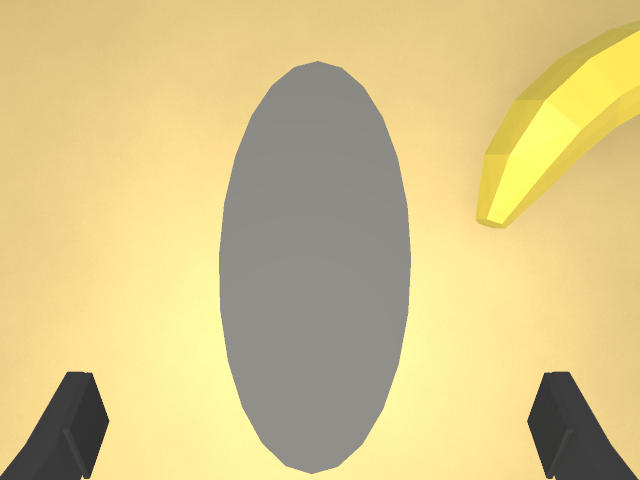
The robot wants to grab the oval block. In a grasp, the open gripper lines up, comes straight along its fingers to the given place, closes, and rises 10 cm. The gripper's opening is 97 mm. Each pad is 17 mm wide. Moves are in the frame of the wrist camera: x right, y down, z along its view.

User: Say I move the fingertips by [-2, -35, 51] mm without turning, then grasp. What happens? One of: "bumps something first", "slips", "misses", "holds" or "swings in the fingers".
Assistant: holds

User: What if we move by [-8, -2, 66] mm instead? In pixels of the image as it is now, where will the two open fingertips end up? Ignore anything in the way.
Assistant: [150, 338] and [437, 338]

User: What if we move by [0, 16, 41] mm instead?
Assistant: [154, 415] and [483, 415]

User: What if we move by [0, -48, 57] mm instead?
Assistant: [168, 199] and [468, 199]

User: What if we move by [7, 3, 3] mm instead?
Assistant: [139, 404] and [561, 404]

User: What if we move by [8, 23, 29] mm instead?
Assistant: [170, 451] and [524, 451]

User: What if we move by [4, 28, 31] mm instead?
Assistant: [157, 469] and [507, 469]
